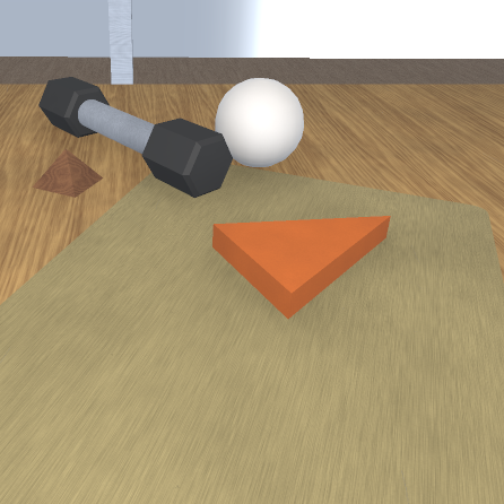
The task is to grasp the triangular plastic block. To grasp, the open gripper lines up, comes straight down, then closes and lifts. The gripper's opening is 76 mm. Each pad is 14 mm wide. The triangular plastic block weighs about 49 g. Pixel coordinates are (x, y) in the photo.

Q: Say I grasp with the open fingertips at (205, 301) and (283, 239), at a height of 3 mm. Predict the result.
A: A finger hits the triangular plastic block on the way in.
